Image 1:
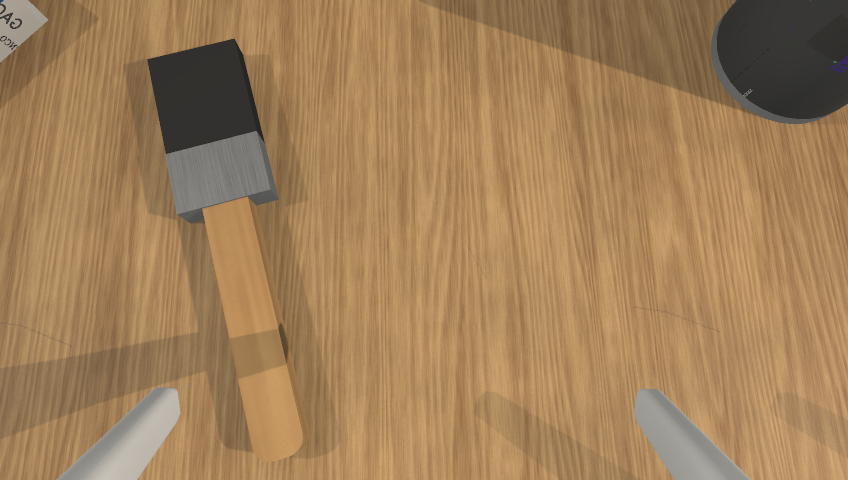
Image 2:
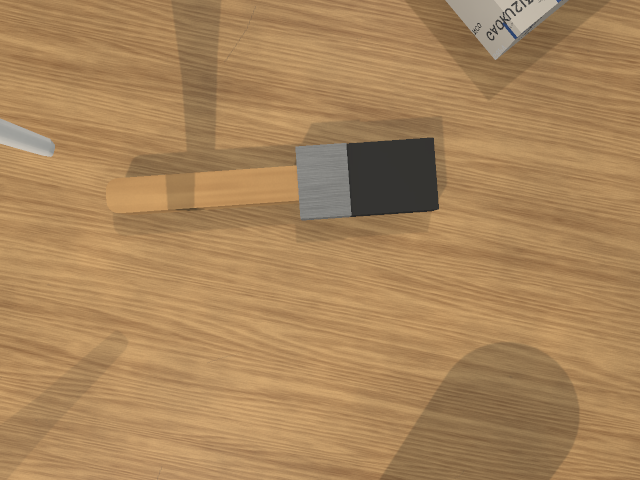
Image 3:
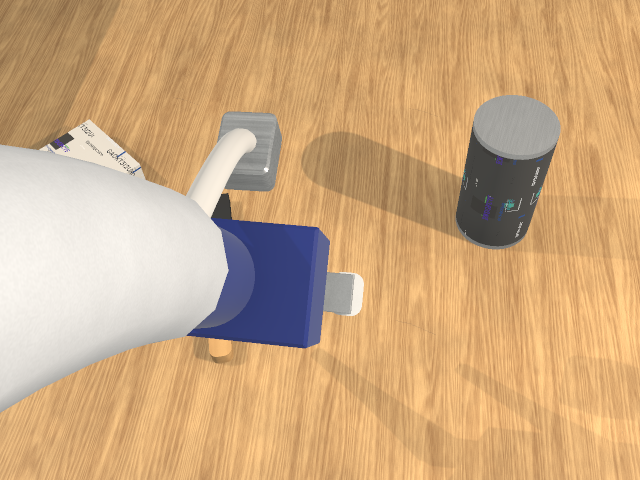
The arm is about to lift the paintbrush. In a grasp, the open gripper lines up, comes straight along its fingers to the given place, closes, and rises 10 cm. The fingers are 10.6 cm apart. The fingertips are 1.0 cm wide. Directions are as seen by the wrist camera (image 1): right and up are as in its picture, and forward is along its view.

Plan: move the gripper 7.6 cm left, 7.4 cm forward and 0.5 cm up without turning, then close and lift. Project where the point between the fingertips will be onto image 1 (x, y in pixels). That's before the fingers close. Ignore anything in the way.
(210, 328)

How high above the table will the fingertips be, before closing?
1.0 cm

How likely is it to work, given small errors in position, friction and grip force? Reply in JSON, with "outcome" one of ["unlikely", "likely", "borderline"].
{"outcome": "likely"}
